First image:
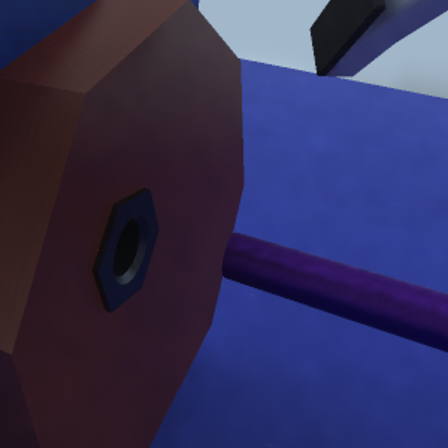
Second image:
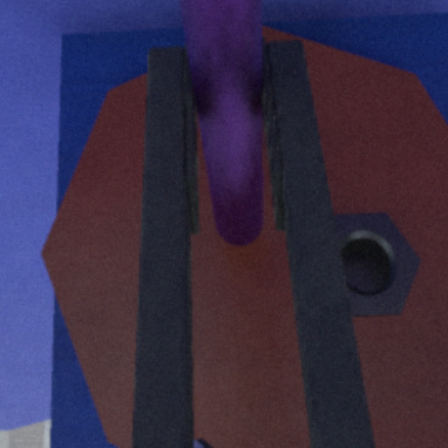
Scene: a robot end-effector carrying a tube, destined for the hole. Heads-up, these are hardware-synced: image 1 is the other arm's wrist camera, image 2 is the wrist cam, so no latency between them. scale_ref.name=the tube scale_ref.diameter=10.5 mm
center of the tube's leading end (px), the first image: (230, 255)
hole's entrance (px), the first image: (131, 249)
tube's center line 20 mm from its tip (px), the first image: (323, 283)
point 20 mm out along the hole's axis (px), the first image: (230, 281)
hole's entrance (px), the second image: (365, 262)
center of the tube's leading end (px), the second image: (238, 221)
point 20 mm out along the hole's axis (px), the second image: (373, 242)
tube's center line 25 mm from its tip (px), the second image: (236, 189)
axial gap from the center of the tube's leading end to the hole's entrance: 11.1 mm
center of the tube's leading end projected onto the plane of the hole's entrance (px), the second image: (239, 233)
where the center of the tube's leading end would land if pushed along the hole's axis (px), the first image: (184, 241)
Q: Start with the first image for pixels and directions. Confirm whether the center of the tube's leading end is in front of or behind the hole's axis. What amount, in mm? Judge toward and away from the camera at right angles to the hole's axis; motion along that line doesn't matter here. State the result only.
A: 28.0 mm behind
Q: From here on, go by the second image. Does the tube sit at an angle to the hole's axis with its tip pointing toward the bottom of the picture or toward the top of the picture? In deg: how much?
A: 0.7° down
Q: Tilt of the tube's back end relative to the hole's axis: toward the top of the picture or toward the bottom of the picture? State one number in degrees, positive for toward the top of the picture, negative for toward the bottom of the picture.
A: 0.7
